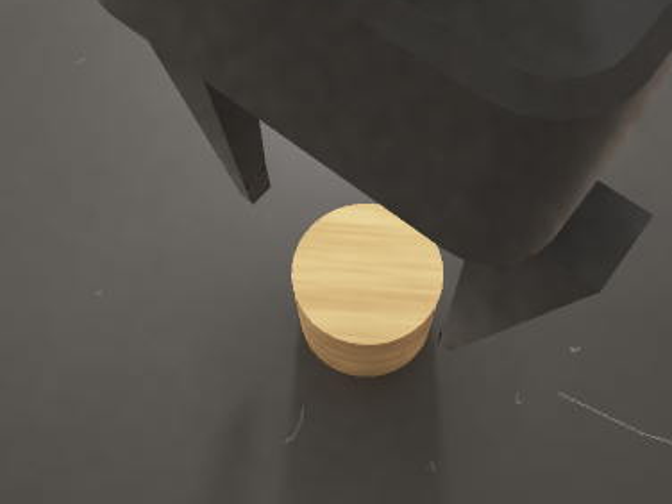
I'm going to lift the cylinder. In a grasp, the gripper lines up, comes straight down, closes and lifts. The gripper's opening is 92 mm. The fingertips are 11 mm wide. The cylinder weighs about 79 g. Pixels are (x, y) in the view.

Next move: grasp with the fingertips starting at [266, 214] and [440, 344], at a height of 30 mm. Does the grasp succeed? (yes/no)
yes
